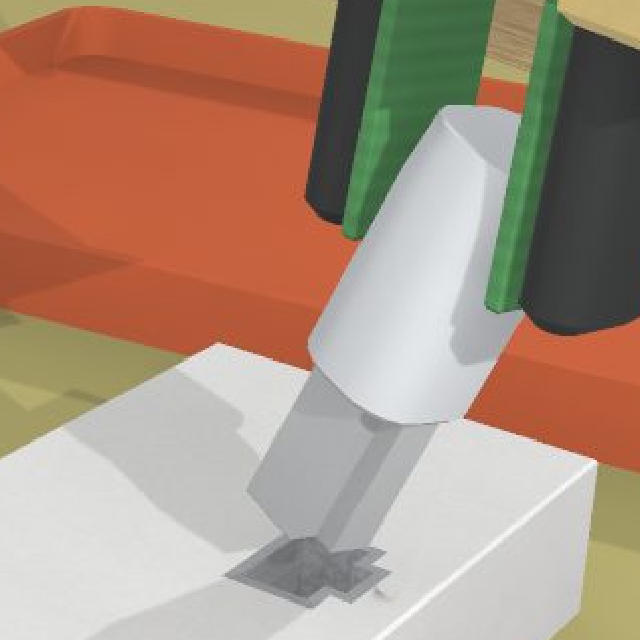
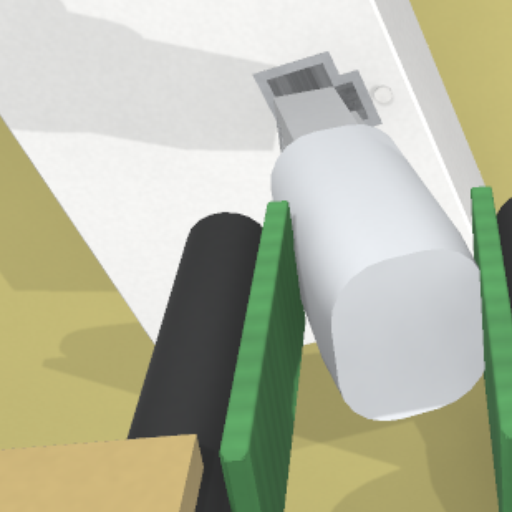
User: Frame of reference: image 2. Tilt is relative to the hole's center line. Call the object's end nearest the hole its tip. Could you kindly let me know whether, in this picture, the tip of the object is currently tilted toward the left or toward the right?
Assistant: The tip is tilted toward the left.
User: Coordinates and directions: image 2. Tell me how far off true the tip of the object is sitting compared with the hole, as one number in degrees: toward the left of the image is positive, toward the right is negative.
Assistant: 16°
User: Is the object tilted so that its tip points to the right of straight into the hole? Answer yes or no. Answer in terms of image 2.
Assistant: no
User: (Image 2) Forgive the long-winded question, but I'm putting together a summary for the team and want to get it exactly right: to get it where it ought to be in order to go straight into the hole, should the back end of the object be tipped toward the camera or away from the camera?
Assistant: Away
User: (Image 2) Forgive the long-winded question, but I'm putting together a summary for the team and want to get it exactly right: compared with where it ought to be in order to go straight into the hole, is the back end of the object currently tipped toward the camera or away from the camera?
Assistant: Toward
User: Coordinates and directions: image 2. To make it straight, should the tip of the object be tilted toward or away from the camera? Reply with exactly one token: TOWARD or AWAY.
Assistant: TOWARD
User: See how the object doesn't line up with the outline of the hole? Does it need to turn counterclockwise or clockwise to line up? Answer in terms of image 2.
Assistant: counterclockwise
